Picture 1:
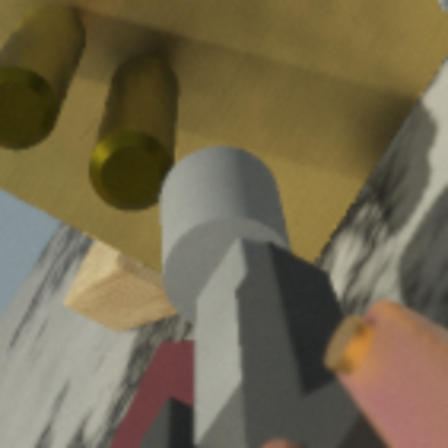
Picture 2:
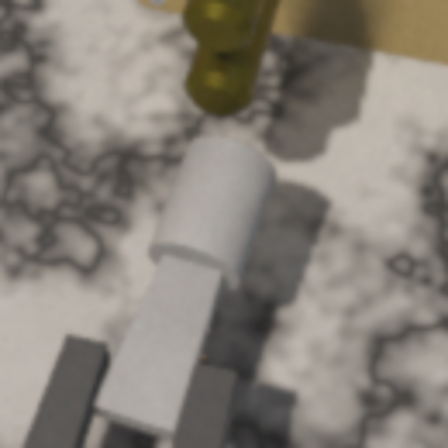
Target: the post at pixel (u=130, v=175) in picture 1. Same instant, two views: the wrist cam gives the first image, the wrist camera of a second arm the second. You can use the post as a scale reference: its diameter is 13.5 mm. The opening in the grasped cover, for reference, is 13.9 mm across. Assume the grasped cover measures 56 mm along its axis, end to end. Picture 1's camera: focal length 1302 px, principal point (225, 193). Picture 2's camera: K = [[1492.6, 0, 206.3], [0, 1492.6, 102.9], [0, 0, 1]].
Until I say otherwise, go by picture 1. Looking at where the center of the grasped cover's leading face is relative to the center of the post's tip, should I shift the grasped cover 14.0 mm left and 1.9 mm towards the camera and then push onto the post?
No. Tilt the grasped cover's tail end 3° left and 7° towards the camera, pivoting on its leading end. Then make that move, and slide it straight on.
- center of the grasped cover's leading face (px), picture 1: (220, 199)
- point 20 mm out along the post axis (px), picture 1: (123, 219)
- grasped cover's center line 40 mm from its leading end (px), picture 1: (236, 339)
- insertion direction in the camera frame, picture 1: [-0.02, -0.32, 0.95]
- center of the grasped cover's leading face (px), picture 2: (233, 160)
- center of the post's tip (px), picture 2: (214, 101)
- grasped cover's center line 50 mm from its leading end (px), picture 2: (145, 394)
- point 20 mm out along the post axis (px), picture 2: (188, 188)
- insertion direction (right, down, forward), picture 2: [0.24, -0.79, 0.56]
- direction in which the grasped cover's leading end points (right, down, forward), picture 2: [0.32, -0.82, 0.47]
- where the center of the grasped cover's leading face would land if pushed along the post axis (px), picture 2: (237, 145)
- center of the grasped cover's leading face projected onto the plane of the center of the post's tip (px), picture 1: (219, 192)
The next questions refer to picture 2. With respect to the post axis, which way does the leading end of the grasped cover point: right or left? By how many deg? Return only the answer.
right, 4°
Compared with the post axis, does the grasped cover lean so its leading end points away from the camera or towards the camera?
towards
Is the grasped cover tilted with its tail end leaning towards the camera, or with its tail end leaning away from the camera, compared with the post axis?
away
